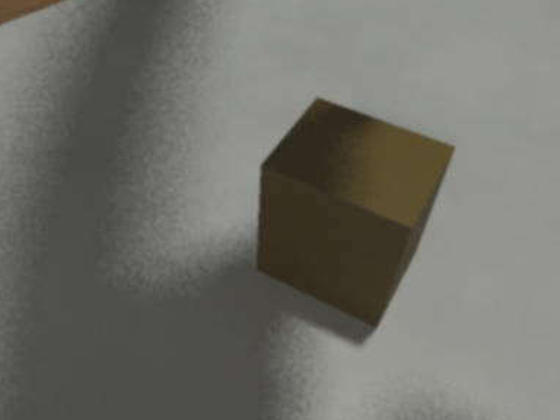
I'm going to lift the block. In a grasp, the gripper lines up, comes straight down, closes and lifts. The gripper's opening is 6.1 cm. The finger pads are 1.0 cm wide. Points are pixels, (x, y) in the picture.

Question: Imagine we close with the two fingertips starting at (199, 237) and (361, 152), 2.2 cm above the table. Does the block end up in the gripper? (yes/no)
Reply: no
